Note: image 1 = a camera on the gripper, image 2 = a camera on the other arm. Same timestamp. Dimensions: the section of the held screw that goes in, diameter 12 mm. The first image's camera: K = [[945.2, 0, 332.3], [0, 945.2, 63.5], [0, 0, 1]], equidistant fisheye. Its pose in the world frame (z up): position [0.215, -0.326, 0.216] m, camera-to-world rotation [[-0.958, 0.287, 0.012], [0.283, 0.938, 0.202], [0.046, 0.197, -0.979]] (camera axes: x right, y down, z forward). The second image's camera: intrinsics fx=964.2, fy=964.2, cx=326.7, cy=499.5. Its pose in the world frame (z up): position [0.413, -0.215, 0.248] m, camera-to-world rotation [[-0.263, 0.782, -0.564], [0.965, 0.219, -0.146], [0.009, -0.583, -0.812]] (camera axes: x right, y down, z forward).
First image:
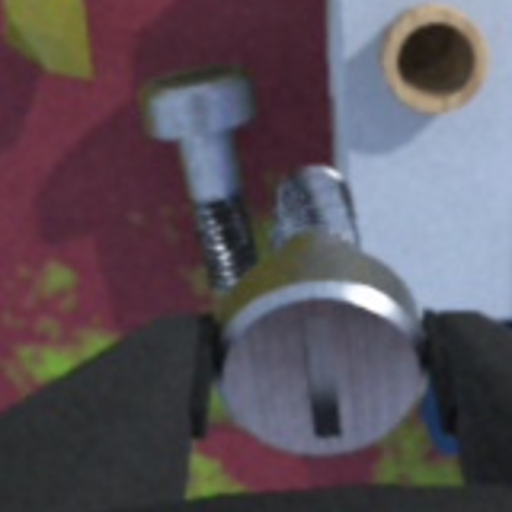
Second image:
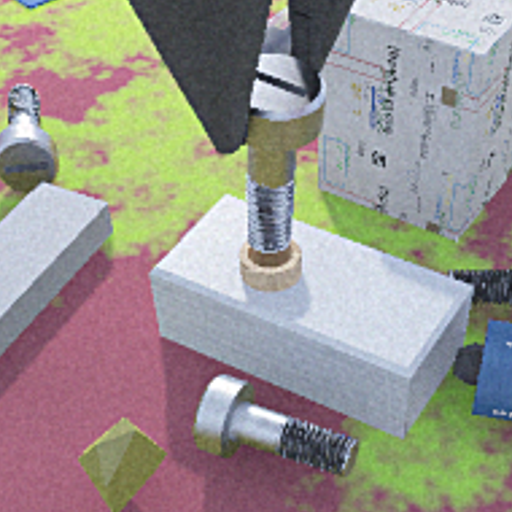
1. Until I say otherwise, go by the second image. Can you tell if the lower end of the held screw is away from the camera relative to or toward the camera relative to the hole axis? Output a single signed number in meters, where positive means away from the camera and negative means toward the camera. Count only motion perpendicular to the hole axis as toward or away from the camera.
-0.0267
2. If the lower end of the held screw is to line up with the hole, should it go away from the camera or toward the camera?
Away
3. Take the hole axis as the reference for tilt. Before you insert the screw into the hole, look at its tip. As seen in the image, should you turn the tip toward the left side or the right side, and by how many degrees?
The right side, 4 degrees
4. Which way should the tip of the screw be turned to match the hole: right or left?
Right
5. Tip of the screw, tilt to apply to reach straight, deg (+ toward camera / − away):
3°
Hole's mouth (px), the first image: (436, 61)
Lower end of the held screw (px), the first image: (313, 201)
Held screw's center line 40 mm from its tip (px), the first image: (320, 356)
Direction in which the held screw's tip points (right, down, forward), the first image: [-0.04, -0.29, 0.96]
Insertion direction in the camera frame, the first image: [-0.05, -0.20, 0.98]
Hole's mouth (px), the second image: (270, 252)
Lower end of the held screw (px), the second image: (268, 238)
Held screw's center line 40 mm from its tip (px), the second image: (274, 100)
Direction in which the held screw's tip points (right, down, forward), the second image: [-0.08, 0.54, 0.84]
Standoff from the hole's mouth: 0.0270 m
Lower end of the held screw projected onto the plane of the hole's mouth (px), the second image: (272, 316)
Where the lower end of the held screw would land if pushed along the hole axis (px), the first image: (308, 148)
